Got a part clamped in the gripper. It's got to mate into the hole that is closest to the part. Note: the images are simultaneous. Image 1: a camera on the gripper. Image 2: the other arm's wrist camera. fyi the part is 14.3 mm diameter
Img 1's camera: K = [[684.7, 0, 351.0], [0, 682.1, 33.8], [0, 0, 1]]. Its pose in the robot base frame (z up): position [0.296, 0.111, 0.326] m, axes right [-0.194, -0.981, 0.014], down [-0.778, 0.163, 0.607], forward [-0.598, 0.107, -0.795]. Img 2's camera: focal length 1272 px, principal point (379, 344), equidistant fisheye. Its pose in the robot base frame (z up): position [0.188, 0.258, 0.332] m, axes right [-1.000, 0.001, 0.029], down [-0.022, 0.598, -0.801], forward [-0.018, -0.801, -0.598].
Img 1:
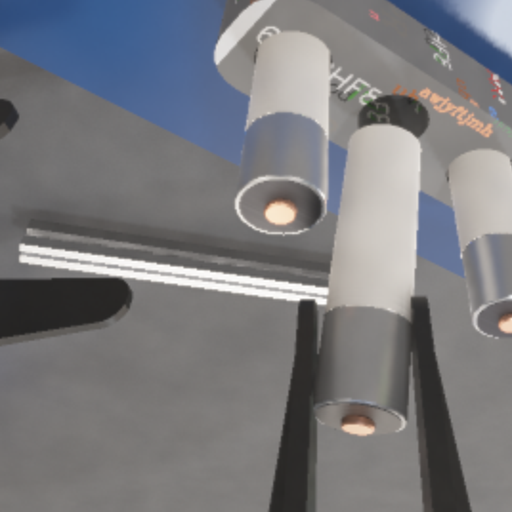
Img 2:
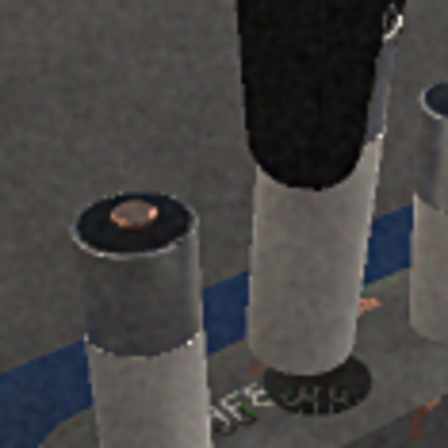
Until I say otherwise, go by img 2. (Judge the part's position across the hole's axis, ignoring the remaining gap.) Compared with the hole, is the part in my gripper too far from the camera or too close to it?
It's too close to the camera.
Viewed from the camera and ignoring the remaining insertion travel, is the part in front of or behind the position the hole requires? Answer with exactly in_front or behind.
in_front
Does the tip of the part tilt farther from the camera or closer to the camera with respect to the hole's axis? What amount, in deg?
farther, 9°
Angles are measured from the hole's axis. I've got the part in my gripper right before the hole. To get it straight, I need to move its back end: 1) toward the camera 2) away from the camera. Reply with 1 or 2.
2
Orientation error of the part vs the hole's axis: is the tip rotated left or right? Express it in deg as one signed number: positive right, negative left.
-5
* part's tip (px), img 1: (384, 145)
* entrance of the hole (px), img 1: (393, 121)
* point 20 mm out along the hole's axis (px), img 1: (399, 196)
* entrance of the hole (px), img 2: (317, 380)
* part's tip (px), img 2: (299, 337)
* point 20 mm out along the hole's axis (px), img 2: (317, 258)
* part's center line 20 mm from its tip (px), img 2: (311, 222)
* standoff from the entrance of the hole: 8.7 mm
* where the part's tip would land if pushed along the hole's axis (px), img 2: (300, 388)
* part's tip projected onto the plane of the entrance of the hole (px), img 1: (382, 115)
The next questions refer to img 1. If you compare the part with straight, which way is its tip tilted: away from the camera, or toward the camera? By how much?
Toward the camera, 6 degrees
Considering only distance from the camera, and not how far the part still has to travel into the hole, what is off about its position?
It is too close to the camera
